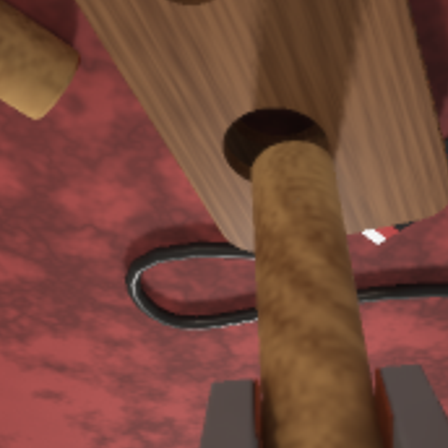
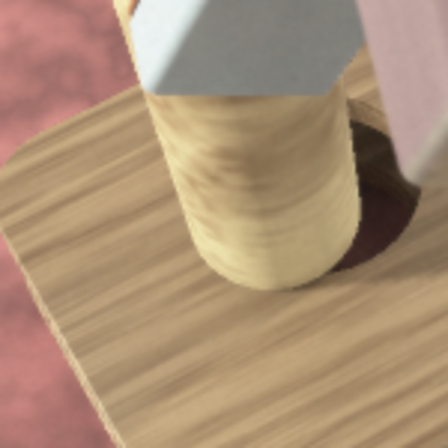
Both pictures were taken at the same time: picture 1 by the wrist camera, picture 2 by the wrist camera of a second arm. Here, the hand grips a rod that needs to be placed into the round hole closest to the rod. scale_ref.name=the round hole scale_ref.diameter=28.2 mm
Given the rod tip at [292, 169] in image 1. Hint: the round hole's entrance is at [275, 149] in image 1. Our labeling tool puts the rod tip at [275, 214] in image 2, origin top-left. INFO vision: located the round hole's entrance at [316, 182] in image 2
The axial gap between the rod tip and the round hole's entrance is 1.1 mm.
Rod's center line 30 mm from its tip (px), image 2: [250, 105]

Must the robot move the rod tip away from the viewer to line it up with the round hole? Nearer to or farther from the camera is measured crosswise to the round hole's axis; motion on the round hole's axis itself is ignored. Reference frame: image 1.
No

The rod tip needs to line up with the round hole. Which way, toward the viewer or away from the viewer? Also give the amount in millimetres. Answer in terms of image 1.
Toward, 6.0 mm
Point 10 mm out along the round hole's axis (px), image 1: [274, 175]
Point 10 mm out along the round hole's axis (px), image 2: [309, 141]
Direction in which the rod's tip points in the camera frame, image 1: [-0.09, -0.70, 0.71]
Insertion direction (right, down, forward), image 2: [0.02, 0.46, 0.89]
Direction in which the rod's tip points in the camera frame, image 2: [0.00, 0.38, 0.93]
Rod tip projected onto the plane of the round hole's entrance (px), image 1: [292, 166]
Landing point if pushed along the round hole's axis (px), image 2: [276, 219]
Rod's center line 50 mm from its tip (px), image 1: [310, 328]

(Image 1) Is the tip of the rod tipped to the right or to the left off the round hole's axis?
Left

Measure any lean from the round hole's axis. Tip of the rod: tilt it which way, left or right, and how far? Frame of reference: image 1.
5.5° to the right
